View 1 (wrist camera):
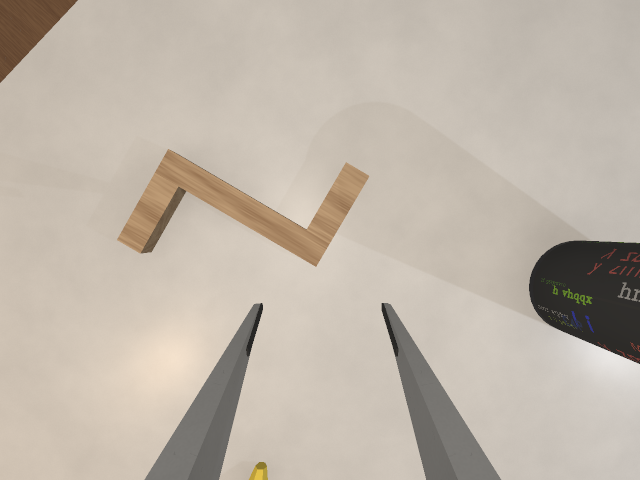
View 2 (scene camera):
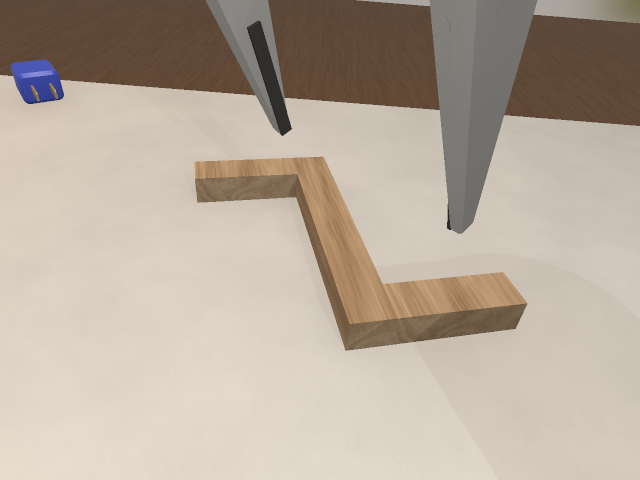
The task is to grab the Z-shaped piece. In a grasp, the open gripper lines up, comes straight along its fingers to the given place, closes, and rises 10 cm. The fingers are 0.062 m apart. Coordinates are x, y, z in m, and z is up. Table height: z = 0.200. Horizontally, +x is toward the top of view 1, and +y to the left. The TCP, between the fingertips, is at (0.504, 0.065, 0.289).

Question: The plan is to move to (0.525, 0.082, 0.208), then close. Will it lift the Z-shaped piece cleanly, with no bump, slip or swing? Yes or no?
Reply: No
